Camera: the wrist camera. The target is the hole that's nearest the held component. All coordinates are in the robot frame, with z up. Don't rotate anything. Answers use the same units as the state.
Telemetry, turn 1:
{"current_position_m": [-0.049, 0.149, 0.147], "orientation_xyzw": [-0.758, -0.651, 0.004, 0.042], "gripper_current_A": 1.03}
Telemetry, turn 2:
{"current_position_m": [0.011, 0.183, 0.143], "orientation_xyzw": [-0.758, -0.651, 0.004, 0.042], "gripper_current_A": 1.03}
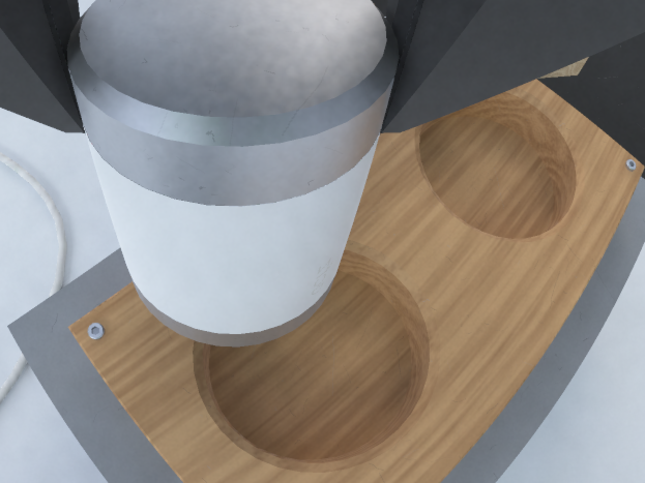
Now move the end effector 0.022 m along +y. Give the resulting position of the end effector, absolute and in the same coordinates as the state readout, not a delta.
[0.011, 0.205, 0.143]
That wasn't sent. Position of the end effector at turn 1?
[-0.049, 0.149, 0.147]
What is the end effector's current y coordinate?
0.183
